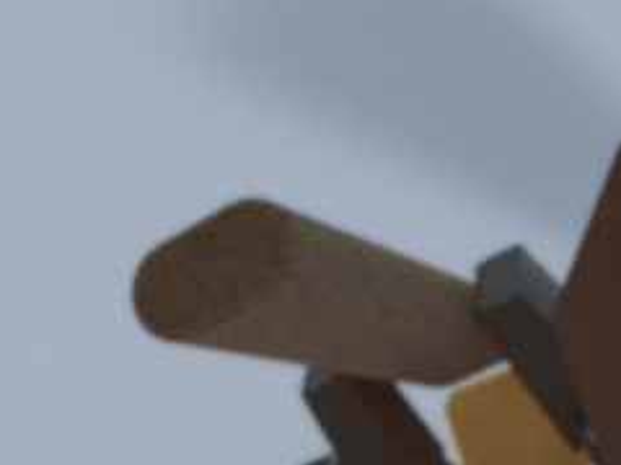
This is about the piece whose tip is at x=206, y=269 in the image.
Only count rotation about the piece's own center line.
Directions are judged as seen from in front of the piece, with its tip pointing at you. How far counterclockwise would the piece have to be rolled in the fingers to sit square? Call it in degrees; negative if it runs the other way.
-1
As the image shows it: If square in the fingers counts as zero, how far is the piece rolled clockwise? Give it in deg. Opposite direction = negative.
-1
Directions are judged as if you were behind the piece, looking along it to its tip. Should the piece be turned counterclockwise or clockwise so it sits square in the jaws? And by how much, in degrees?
Counterclockwise, 1 degree
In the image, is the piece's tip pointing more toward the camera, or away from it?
Toward
